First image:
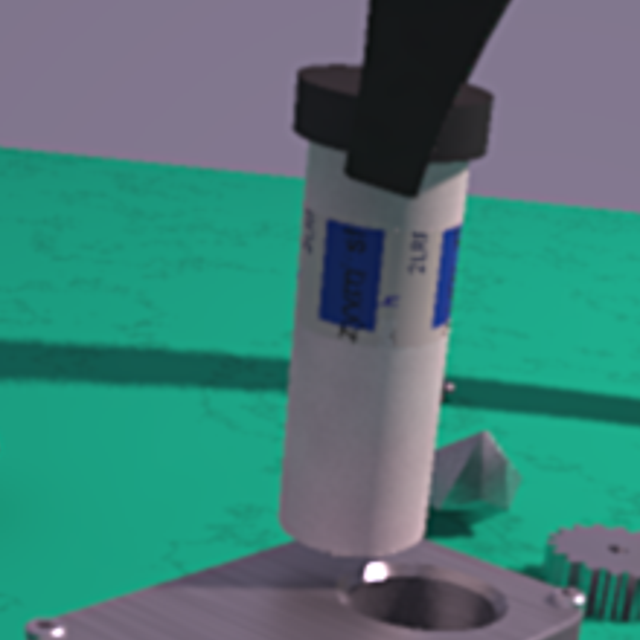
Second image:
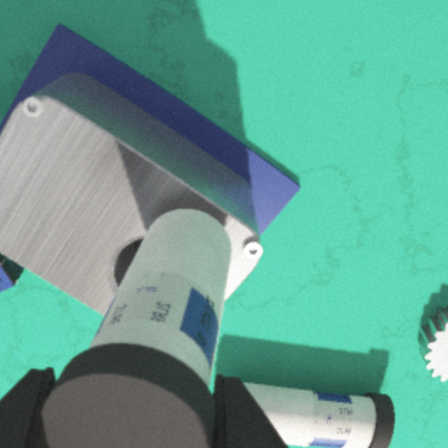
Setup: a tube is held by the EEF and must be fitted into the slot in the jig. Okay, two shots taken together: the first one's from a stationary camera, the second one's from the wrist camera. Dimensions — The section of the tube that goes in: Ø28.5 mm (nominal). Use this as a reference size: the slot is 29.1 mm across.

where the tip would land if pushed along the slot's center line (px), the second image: x=189, y=238
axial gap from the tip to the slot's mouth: 8 mm
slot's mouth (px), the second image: x=153, y=277
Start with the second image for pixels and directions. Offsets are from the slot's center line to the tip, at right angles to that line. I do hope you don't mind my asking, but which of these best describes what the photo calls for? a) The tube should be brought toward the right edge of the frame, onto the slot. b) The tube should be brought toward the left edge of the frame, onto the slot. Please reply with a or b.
b
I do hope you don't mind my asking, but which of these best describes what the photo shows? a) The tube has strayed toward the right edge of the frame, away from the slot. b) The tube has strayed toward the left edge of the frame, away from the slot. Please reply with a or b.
a
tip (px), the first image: x=351, y=527
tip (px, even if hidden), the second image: x=188, y=248
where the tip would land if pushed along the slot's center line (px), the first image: x=347, y=562
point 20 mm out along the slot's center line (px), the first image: x=435, y=497
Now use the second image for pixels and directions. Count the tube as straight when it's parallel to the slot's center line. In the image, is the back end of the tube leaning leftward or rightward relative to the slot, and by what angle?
Leftward, 6°
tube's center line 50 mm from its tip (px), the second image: x=159, y=337
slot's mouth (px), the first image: x=422, y=595
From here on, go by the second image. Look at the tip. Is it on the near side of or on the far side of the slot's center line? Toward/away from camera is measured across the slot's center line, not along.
near side
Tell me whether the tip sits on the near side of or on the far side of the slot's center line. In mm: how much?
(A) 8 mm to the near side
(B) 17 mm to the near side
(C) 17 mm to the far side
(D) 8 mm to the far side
B
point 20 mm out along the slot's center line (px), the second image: x=147, y=307
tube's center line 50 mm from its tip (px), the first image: x=376, y=282
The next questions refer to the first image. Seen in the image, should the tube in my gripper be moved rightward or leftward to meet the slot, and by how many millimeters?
Rightward, 15 mm
